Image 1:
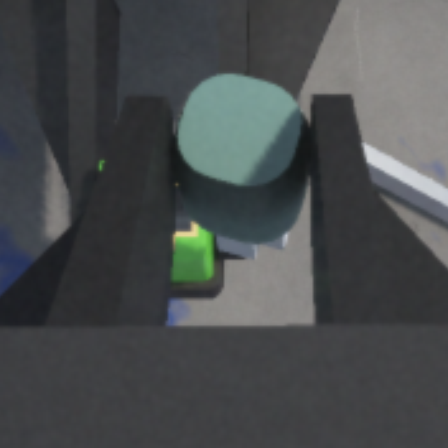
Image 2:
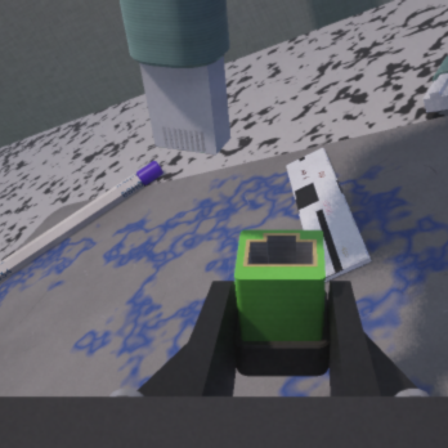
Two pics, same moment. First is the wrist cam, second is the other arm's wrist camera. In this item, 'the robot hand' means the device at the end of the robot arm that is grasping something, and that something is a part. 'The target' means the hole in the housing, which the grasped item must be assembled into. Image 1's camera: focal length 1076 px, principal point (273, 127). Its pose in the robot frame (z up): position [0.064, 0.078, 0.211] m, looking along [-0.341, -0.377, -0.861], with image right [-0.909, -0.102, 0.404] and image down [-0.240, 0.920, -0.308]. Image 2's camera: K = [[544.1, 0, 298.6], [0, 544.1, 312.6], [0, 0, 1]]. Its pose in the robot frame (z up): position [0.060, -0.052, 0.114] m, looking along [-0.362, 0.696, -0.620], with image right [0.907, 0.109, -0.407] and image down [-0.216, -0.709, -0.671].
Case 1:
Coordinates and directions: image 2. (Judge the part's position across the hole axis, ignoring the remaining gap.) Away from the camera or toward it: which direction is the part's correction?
Toward the camera.
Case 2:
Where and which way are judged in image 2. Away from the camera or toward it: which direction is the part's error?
Away from the camera.
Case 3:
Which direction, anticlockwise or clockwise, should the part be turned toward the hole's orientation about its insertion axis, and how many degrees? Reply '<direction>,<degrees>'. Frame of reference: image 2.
anticlockwise,16
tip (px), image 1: (248, 216)
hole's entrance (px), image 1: (152, 208)
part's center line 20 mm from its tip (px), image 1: (244, 173)
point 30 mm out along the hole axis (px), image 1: (126, 148)
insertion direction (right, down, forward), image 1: [0.00, 0.33, 0.95]
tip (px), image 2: (193, 143)
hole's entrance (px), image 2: (280, 252)
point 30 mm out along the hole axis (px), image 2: (276, 95)
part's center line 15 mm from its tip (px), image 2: (181, 53)
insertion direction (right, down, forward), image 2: [0.00, 0.74, 0.67]
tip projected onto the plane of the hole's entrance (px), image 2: (206, 234)
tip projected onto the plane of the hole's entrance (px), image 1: (251, 248)
